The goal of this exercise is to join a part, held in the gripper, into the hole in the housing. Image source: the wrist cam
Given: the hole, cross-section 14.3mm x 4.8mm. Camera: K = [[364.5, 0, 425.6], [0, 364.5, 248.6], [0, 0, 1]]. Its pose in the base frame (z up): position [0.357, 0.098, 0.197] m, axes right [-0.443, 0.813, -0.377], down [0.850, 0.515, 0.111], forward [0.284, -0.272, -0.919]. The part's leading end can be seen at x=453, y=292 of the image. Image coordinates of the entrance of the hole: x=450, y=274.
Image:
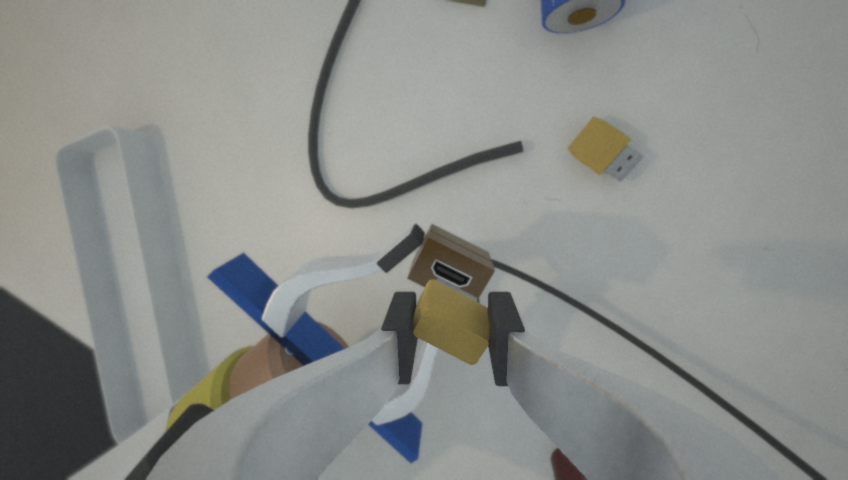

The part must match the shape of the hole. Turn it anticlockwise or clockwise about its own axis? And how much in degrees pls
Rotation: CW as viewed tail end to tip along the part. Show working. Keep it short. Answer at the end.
Across its tip, its midline runs from x=434, y=282 to x=473, y=303
Matched to the hole, that would run from x=434, y=282 to x=473, y=302
So it's rolled about 1° clockwise
=> 1° anticlockwise
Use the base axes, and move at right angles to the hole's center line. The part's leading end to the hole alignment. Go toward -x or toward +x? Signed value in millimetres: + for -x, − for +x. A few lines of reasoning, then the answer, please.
Move to the right ≈ -1.1 mm, along [-0.47, 0.83, -0.31]
Move away from the viewer ≈ 1.7 mm, along [0.88, 0.44, -0.17]
x: -1.1 × -0.47 + 1.7 × 0.88 = 2.0 mm
=> -2.0
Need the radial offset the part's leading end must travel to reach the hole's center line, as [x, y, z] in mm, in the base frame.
[2.0, -0.2, 0.1]
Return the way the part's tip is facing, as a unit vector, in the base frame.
[0.00, -0.32, -0.95]
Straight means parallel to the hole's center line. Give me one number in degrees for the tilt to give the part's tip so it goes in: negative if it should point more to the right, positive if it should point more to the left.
+2°
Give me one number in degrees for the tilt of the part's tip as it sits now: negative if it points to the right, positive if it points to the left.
-2°
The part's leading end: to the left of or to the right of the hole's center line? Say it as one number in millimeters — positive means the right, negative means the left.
1.1
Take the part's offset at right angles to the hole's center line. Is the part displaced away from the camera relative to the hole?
No
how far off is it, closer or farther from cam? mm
closer, 1.7 mm
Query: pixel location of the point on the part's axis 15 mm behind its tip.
x=452, y=313
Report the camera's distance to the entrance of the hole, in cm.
13.6 cm
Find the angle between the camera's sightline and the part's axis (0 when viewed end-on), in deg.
22
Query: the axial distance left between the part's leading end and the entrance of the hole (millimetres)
20.7
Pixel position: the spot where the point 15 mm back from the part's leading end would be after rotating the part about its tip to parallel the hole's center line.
x=454, y=314
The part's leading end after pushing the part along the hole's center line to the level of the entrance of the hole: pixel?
x=453, y=270
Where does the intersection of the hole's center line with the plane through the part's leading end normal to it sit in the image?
x=450, y=297
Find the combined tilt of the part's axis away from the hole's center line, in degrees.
2
